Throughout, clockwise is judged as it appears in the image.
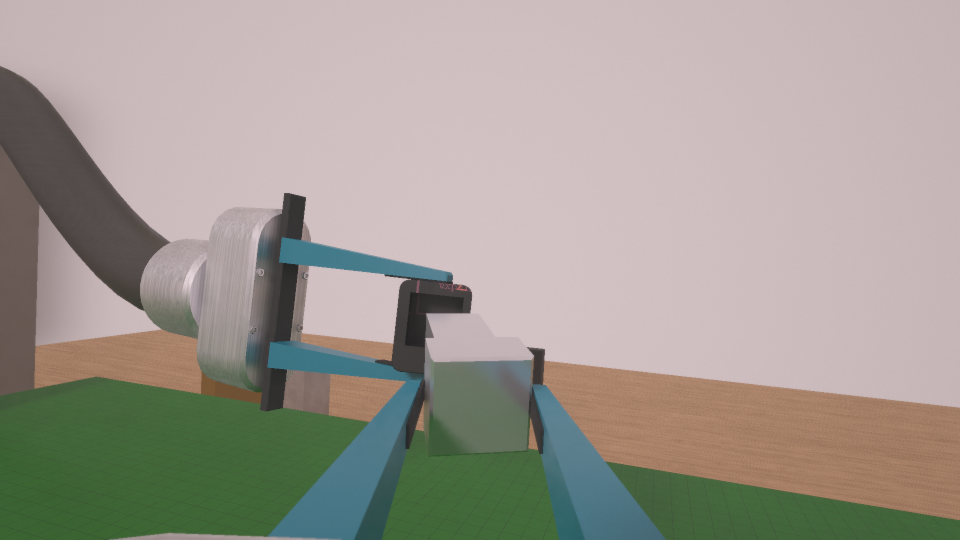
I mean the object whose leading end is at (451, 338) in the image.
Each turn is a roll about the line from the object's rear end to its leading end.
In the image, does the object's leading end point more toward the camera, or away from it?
Away
